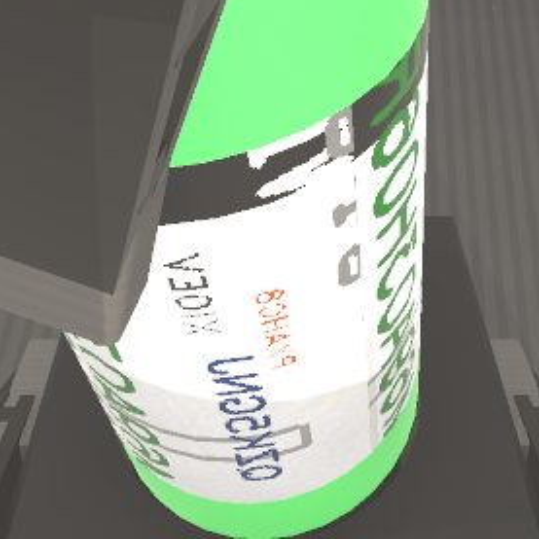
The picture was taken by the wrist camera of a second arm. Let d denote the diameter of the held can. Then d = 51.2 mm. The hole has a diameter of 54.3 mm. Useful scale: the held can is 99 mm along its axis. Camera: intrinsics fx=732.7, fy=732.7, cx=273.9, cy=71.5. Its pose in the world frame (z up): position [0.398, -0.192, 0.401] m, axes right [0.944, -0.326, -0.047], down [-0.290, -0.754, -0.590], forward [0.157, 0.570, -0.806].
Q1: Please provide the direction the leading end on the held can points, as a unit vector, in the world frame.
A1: [-0.02, -0.26, -0.96]
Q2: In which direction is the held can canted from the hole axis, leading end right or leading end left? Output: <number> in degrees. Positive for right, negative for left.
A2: 6
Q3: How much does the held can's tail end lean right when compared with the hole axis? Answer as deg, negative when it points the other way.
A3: -6
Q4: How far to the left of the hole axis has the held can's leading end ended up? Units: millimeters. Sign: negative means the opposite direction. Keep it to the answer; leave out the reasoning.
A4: 0
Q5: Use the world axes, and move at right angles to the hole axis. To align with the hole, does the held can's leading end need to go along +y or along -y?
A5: +y
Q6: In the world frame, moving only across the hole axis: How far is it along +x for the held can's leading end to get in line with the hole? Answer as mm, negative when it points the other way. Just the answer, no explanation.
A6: 0
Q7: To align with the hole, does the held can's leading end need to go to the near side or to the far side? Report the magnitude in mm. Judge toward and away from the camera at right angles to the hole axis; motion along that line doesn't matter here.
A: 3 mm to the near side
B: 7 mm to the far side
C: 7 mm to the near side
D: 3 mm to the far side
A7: D
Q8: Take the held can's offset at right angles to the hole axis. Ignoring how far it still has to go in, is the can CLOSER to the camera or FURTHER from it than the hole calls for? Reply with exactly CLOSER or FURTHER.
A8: CLOSER
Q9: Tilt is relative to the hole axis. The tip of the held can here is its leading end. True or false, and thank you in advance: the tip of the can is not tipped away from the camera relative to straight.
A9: False
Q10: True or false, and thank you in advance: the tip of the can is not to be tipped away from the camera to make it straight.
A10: True
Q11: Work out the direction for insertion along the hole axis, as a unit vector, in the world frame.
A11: [-0.16, -0.33, -0.93]
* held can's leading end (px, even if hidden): [267, 377]
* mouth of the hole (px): [266, 378]
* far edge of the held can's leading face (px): [265, 265]
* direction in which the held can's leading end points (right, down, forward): [0.11, 0.77, 0.62]
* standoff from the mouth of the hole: 4 mm
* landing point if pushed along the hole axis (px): [268, 391]
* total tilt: 9°
